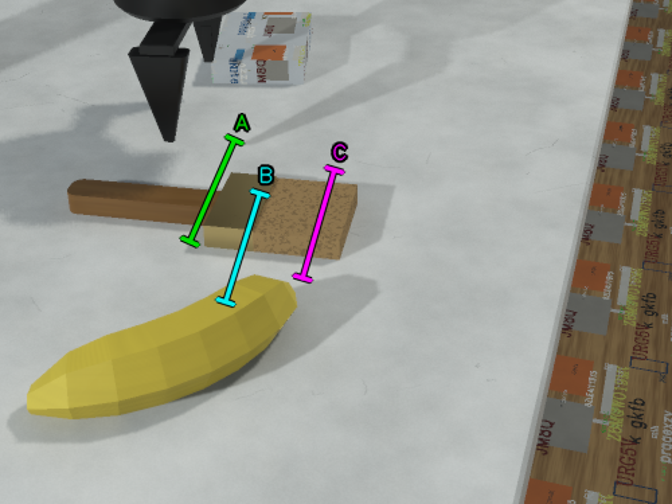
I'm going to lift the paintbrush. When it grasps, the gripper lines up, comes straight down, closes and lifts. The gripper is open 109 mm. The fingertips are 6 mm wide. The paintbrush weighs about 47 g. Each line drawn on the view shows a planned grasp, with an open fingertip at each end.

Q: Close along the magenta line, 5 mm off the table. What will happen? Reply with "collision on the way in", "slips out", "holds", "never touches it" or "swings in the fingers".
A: holds
